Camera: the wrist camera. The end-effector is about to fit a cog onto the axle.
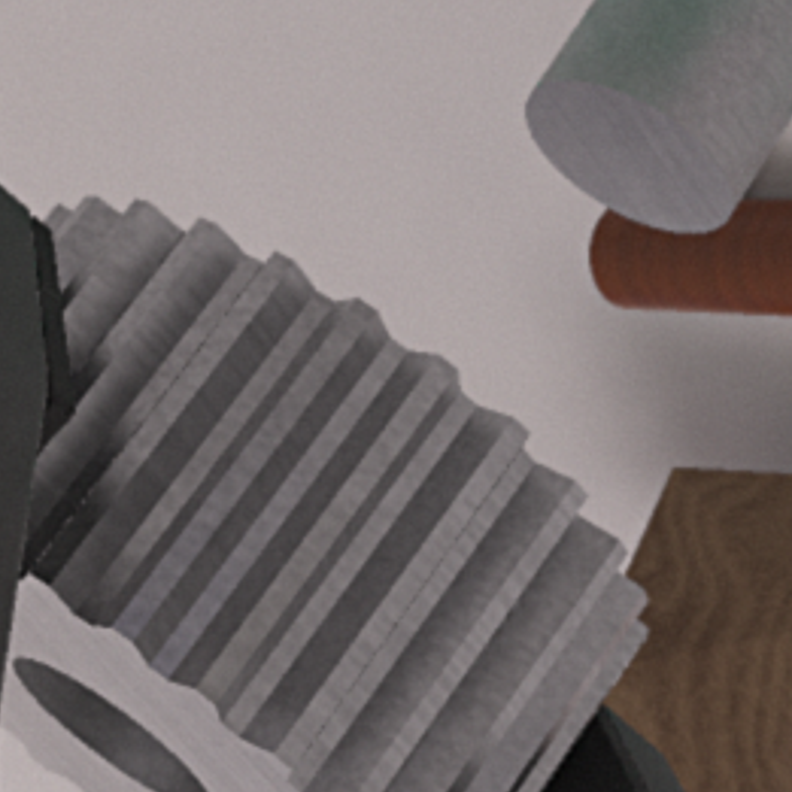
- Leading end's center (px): (329, 438)
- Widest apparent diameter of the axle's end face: 233 px
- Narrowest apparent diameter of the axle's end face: 108 px
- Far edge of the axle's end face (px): (596, 200)
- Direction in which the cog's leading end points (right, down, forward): [0.60, -0.75, 0.28]
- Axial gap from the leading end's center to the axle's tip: 23 mm
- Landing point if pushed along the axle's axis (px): (526, 145)
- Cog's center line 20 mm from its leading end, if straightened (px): (141, 716)
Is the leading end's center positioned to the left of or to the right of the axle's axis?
Left
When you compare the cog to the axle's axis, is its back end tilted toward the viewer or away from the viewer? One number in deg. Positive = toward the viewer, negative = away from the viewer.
-1
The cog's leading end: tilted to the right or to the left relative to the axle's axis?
Right
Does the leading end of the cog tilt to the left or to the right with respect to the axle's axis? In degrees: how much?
Right, 2 degrees
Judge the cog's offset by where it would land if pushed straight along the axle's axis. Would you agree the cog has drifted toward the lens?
No
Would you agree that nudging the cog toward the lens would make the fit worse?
No
